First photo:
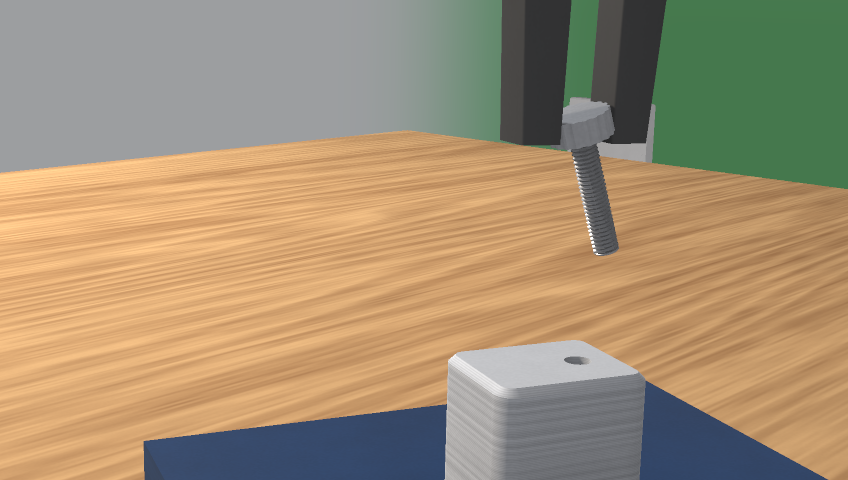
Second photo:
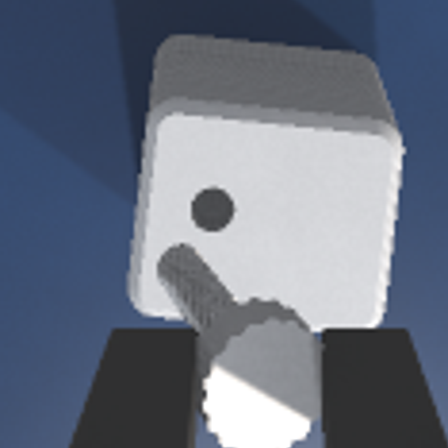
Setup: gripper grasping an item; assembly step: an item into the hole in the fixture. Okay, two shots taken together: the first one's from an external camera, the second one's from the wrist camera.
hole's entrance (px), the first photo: [577, 360]
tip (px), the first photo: [606, 250]
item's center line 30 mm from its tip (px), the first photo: [579, 124]
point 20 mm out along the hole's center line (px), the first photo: [582, 275]
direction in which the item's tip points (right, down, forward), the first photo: [0.25, 0.90, 0.35]
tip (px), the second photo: [178, 266]
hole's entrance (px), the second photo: [212, 209]
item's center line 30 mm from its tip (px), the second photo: [259, 376]
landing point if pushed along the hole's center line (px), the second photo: [183, 190]
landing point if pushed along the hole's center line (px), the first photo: [600, 361]
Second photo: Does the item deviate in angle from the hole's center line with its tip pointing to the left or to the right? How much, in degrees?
left, 18°
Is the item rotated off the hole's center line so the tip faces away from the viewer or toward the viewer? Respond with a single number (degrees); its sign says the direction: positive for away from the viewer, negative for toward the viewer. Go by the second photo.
1
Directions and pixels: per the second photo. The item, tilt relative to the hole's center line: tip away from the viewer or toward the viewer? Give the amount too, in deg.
away, 1°
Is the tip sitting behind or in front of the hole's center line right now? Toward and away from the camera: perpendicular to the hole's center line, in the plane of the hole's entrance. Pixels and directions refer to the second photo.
in front
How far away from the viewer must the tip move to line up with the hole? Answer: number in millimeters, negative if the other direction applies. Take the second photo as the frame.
2.7
